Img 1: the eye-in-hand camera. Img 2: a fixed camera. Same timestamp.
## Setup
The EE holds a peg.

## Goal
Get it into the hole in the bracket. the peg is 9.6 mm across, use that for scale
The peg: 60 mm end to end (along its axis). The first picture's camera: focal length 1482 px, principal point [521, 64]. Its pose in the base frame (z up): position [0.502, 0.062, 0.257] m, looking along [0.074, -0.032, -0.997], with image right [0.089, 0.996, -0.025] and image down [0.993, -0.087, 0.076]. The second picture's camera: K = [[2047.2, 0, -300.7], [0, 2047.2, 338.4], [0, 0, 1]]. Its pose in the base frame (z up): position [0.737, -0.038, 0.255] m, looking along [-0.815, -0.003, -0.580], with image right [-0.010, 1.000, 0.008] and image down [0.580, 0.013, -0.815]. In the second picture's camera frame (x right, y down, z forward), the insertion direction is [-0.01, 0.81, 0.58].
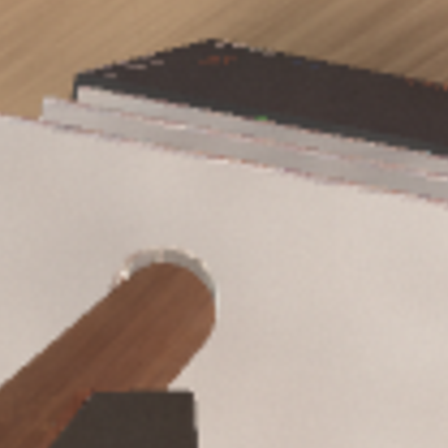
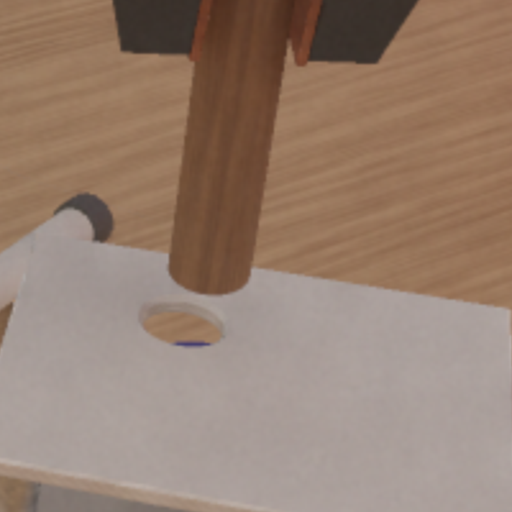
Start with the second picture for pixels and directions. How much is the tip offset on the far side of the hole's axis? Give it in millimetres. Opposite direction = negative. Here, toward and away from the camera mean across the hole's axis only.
0.9
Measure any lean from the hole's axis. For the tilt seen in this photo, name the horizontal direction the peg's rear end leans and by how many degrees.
Left, 2°
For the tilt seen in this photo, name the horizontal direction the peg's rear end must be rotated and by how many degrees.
Right, 2°
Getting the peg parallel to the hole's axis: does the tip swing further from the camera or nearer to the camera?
nearer
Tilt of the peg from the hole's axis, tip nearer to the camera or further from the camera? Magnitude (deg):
4° further
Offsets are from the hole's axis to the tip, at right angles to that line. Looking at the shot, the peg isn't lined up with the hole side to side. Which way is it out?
Right
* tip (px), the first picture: [165, 311]
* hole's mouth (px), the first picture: [164, 299]
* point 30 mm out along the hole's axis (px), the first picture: [63, 388]
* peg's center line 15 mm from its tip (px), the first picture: [111, 366]
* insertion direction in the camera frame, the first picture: [0.03, -0.08, 1.00]
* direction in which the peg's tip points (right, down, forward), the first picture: [0.07, -0.14, 0.99]
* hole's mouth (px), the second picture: [184, 320]
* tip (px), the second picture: [209, 270]
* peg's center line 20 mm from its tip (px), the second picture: [229, 130]
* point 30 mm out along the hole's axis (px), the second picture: [222, 102]
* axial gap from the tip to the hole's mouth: 7.0 mm
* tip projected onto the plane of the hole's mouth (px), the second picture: [200, 319]
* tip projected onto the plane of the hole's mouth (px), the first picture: [184, 294]
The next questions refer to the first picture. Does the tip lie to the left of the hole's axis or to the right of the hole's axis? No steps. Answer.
right
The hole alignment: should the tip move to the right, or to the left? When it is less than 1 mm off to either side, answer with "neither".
left
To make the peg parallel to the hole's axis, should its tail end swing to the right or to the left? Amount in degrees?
2° right
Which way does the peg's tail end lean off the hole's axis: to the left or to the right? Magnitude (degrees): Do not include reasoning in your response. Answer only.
2° left
